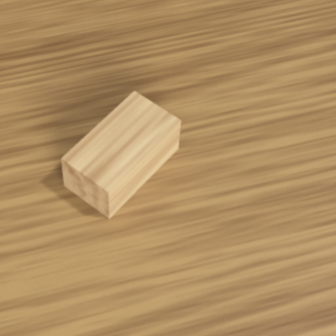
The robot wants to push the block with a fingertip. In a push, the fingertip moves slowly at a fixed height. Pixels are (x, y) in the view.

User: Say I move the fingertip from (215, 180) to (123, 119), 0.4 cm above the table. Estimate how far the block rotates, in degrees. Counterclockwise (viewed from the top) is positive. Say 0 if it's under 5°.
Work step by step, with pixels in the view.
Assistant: In the view, it goes mostly left.
The center of mass is at (122, 153). Projected to the push's height, it's at (122, 160).
The push's line passes above the center of mass.
Pushing left, above the center of mass, turns it counterclockwise.
Answer: 66
